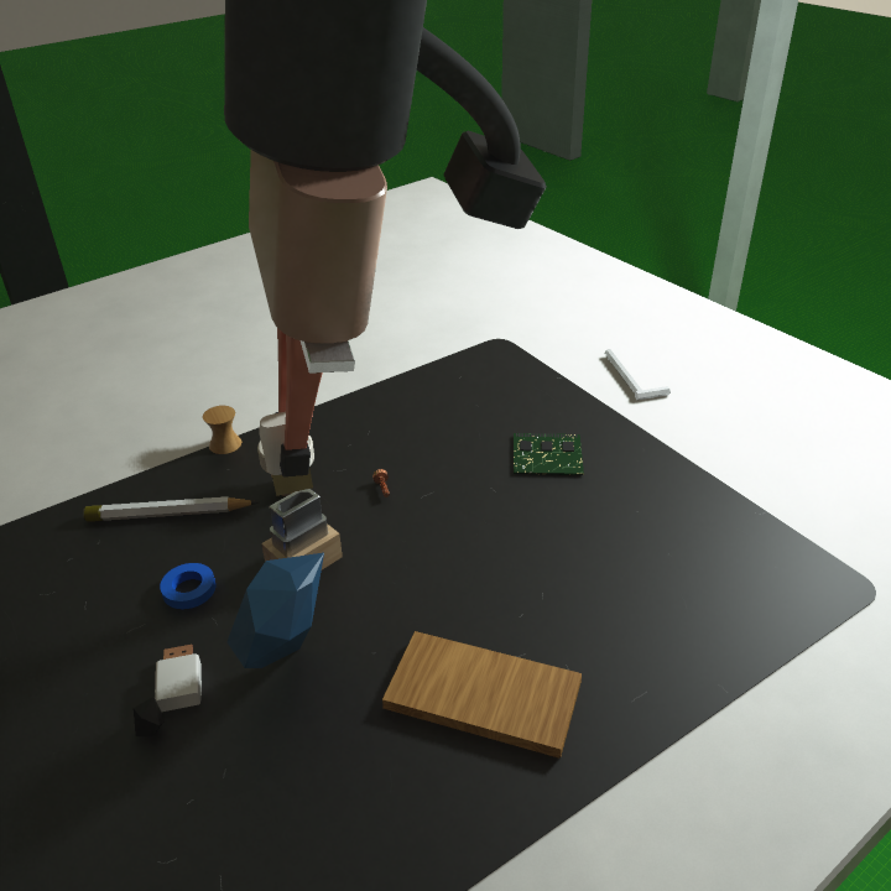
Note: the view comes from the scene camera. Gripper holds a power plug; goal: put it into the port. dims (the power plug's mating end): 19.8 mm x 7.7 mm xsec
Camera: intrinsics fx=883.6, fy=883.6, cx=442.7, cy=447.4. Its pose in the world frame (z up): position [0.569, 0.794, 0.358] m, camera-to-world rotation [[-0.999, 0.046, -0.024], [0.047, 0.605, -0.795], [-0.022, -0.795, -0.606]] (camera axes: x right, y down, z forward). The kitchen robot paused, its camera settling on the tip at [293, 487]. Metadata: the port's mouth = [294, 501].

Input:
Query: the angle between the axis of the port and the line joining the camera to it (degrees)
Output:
50°
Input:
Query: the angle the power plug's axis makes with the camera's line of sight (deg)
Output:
49°
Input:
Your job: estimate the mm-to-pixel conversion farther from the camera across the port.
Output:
1.2
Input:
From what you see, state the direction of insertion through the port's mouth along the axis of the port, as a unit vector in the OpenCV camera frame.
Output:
[0.02, 0.79, 0.61]
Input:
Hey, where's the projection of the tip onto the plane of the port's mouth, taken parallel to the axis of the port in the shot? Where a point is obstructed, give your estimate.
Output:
[295, 500]
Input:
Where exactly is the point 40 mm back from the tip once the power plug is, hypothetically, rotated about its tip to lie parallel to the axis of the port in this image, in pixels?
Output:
[284, 427]
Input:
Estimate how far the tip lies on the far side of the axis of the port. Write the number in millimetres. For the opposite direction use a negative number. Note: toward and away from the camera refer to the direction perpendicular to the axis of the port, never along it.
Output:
0.4
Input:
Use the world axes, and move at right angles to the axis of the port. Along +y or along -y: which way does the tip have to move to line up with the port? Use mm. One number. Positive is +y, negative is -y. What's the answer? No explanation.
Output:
0.6
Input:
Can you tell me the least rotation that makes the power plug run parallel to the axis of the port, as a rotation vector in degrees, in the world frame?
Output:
[2, -1, 0]
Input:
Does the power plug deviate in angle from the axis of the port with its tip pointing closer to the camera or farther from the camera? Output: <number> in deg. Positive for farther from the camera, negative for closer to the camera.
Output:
2
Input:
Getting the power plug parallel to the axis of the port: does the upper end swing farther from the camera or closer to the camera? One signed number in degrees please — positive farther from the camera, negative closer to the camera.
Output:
2
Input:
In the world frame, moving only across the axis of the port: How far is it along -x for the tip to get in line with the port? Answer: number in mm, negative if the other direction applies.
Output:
-0.7
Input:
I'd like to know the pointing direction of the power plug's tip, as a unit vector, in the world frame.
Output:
[-0.02, -0.03, -1.00]
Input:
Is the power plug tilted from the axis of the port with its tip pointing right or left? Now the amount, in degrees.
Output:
Right, 1°
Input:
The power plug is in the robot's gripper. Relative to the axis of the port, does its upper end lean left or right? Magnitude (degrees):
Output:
Left, 1°
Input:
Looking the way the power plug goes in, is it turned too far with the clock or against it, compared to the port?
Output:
With it
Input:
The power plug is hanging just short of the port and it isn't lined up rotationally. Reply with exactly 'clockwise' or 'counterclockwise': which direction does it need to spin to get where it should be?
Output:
counterclockwise
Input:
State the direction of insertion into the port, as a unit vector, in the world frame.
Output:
[0.00, 0.00, -1.00]
